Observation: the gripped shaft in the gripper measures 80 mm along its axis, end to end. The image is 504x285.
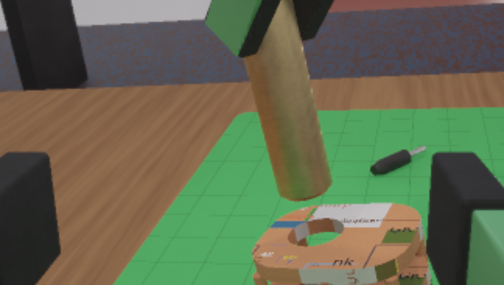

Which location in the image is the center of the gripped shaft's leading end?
(306, 191)
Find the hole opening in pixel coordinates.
(315, 231)
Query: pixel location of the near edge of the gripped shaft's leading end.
(308, 199)
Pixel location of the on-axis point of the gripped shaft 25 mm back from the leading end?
(292, 131)
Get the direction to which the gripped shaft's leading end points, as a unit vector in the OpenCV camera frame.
[0.22, 0.91, 0.36]
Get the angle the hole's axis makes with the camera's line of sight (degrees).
63.7
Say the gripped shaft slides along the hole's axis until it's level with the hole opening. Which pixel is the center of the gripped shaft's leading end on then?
(316, 235)
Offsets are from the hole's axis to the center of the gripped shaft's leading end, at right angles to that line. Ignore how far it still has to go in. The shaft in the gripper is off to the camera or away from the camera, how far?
To the camera, 3.1 mm.
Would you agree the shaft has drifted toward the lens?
Yes
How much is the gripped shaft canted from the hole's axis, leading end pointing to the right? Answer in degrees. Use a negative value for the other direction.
0.5
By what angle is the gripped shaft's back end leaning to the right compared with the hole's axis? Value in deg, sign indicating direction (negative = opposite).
-0.5
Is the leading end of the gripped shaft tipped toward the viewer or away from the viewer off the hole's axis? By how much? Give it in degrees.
0.2° away
